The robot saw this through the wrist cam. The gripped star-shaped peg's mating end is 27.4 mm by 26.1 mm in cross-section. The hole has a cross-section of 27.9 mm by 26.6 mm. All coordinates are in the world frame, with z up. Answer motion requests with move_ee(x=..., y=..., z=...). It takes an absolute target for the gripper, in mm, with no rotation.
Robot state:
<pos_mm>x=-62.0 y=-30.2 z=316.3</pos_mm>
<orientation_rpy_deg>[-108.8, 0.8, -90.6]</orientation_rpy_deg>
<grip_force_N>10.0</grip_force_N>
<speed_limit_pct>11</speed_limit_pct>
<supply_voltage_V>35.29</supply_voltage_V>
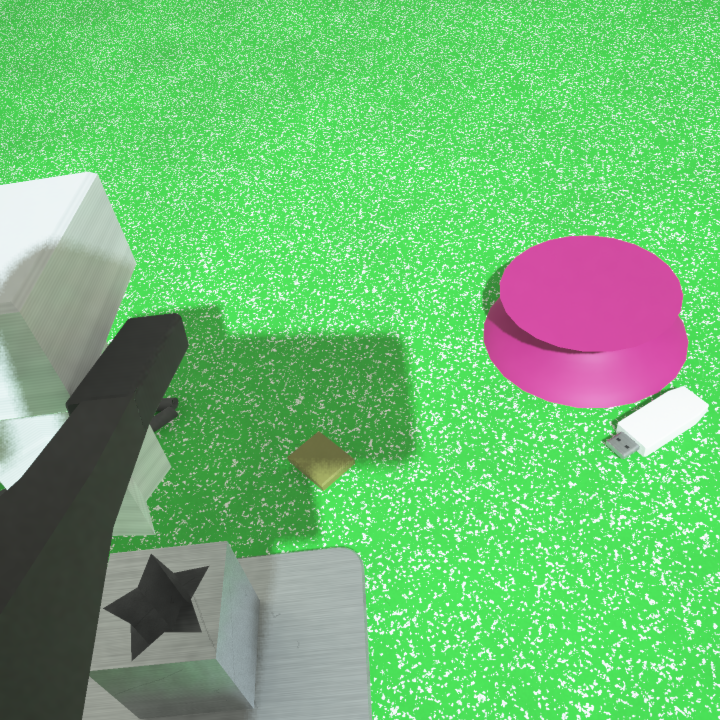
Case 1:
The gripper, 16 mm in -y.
move_ee(x=-62.0, y=-46.2, z=316.3)
